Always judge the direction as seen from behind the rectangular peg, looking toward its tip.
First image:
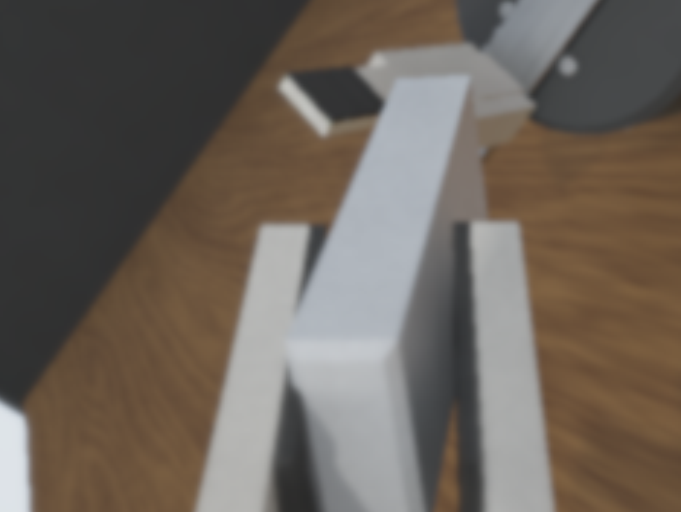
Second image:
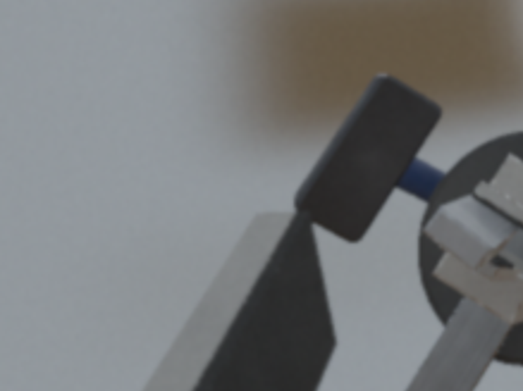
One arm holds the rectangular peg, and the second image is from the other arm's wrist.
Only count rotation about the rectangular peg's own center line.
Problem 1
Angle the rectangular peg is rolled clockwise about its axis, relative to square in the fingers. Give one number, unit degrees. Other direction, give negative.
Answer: -6

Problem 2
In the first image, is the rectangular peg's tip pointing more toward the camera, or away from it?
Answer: away
